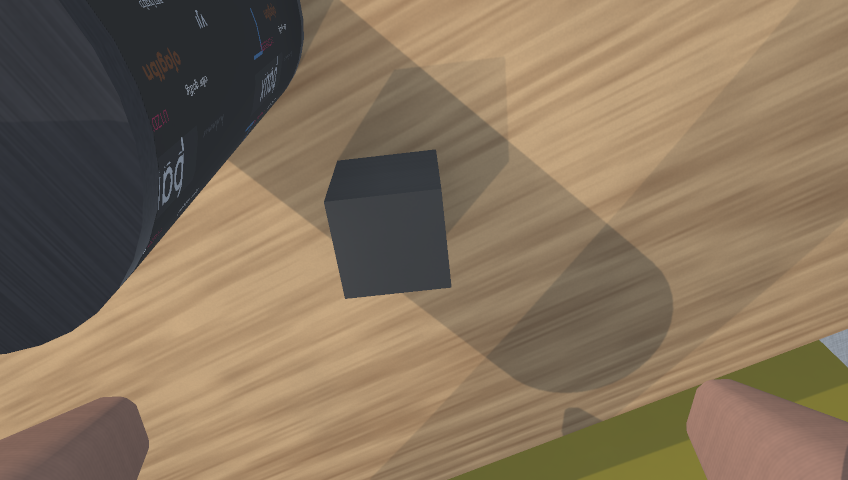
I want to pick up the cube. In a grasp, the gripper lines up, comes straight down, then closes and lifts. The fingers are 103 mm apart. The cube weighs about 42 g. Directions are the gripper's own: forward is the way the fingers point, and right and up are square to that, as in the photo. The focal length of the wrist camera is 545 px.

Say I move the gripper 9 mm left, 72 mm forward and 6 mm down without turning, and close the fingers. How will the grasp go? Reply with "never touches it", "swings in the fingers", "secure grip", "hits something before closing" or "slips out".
never touches it

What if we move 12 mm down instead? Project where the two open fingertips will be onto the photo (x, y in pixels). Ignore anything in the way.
(158, 466) and (678, 450)

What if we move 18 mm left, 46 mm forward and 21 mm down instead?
(168, 351) and (537, 341)

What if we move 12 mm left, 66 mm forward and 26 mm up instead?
(175, 164) and (557, 156)

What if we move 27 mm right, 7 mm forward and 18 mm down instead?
(303, 453) and (780, 439)

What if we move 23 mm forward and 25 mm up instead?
(159, 244) and (665, 232)
